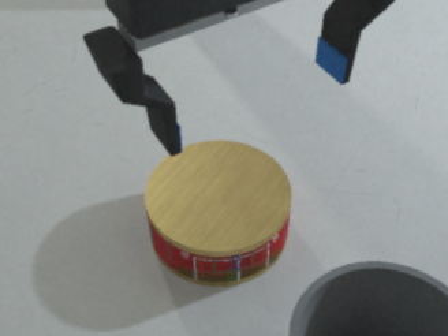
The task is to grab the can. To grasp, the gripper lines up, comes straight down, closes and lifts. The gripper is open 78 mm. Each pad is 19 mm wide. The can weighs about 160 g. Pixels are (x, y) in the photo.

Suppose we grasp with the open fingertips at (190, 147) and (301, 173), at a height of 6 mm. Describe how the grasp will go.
The fingers miss it, and close on air.
